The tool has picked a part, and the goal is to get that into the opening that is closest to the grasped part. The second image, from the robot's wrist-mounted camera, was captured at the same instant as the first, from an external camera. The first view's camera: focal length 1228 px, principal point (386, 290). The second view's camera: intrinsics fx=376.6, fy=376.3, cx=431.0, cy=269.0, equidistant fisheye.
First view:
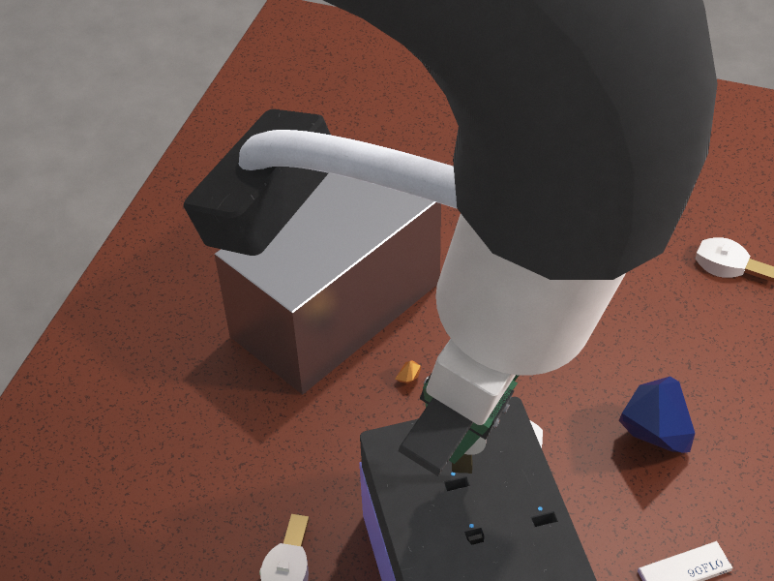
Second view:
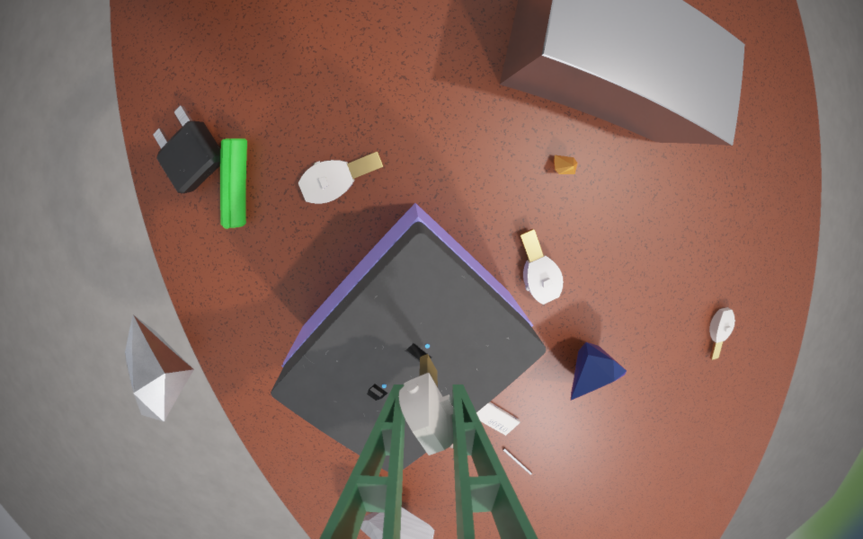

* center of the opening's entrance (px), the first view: (456, 483)
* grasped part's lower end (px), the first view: (462, 469)
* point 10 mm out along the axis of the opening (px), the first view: (457, 472)
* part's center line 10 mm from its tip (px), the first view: (461, 458)
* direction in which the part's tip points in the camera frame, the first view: [0.07, 0.63, 0.78]
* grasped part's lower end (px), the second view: (428, 363)
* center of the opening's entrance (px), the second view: (418, 353)
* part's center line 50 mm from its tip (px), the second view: (428, 440)
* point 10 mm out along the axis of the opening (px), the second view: (419, 365)
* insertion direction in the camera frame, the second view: [-0.07, -0.30, 0.95]
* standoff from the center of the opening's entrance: 7 mm
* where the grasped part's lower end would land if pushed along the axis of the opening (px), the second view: (427, 355)
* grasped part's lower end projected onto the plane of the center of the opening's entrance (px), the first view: (462, 478)
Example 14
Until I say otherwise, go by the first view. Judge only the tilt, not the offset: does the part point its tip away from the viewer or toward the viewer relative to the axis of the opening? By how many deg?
away, 3°
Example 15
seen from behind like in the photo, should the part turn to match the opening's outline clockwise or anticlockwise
anticlockwise
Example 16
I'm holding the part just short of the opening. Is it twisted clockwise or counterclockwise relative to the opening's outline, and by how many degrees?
Clockwise, 21 degrees.
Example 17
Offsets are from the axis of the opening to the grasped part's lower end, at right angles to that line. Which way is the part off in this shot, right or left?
It's off to the right.
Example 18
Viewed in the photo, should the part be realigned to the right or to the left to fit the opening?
Left
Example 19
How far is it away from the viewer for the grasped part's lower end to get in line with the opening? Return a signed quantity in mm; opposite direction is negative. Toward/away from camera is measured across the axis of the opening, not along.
-3
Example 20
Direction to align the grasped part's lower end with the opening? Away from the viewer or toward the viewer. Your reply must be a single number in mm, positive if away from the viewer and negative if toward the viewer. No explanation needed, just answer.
-3
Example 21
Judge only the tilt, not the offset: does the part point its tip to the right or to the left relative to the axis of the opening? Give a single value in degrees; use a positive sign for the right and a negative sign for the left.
+3
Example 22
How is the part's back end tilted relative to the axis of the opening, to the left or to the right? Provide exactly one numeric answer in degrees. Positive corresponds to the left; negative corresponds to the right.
+3
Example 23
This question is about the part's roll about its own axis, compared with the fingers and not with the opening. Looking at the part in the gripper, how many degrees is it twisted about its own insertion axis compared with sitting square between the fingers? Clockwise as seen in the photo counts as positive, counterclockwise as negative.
-26°
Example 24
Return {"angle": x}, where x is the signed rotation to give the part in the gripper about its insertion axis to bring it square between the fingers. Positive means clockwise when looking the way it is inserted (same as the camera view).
{"angle": 26}
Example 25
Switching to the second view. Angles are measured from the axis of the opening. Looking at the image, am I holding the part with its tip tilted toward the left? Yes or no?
No
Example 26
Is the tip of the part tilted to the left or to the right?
The tip is tilted to the right.
